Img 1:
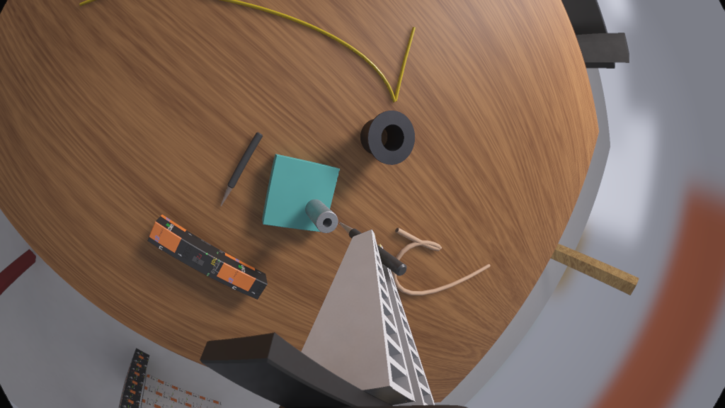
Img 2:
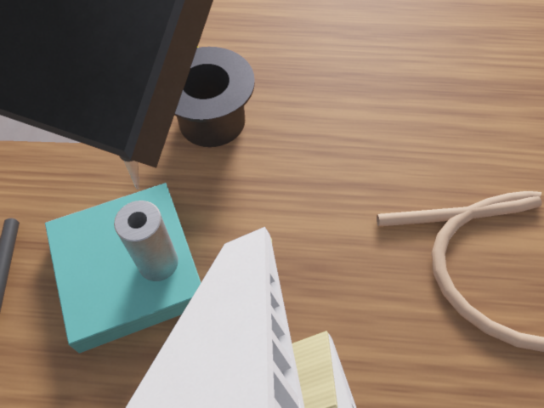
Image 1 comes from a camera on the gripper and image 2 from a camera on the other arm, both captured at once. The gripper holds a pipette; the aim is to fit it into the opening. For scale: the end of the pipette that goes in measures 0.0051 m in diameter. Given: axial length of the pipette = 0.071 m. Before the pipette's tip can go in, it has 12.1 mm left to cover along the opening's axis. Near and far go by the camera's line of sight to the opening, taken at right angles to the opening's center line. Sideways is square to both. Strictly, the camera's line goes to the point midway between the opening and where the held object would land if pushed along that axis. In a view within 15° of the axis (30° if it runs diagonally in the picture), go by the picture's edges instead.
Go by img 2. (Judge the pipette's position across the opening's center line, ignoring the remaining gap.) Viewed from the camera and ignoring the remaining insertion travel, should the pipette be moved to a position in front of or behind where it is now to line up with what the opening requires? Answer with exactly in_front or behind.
in_front
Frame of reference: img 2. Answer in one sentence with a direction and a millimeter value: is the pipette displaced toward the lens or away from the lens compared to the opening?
It is displaced 4 mm away from the lens.
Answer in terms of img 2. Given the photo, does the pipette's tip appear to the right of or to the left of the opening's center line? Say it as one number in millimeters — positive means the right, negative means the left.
5
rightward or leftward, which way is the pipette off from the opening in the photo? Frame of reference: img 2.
rightward
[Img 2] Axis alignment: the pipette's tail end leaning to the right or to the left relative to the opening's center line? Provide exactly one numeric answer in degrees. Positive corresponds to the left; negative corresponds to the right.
-6
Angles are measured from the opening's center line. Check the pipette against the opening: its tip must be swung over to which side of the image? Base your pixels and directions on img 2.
Right
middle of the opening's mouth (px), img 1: (327, 222)
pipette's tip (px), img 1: (339, 222)
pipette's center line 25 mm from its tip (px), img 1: (357, 236)
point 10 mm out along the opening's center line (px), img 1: (331, 227)
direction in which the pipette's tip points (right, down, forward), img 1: [-0.51, -0.27, 0.82]
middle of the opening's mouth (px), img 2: (137, 220)
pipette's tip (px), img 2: (137, 188)
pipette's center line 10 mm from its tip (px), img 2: (133, 171)
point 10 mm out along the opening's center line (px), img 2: (130, 206)
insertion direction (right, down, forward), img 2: [0.02, 0.51, 0.86]
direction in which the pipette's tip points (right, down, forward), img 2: [-0.08, 0.54, 0.84]
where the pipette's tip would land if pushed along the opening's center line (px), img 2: (145, 206)
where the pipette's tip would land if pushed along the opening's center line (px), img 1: (334, 217)
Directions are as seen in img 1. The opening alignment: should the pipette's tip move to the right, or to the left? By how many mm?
left, 5 mm
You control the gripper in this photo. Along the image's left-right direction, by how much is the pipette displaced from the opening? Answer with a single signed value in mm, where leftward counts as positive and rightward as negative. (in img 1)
-5 mm
